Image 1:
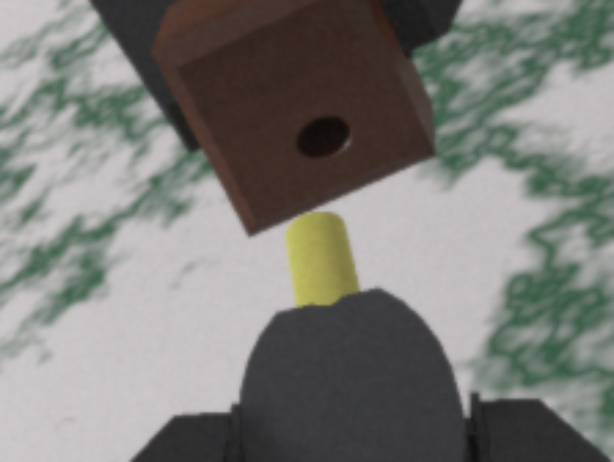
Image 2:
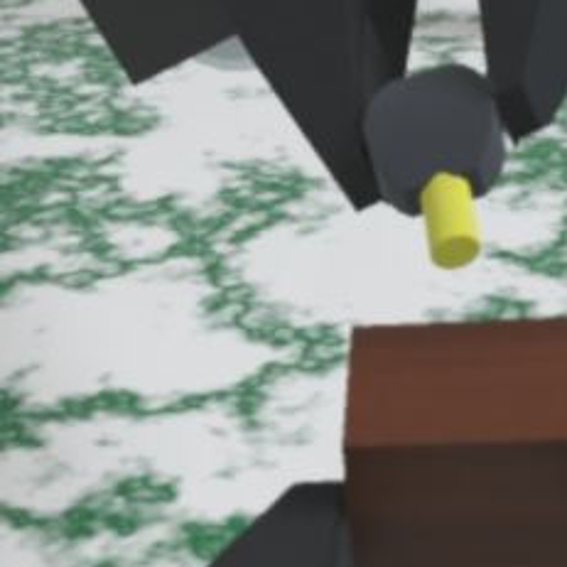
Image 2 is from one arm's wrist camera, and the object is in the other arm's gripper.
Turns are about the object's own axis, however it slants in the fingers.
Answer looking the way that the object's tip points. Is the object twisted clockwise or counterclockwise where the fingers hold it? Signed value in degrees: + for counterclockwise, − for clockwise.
10

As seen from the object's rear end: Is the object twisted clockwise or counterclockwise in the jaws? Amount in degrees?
10 degrees counterclockwise

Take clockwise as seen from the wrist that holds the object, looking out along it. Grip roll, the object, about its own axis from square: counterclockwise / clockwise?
counterclockwise
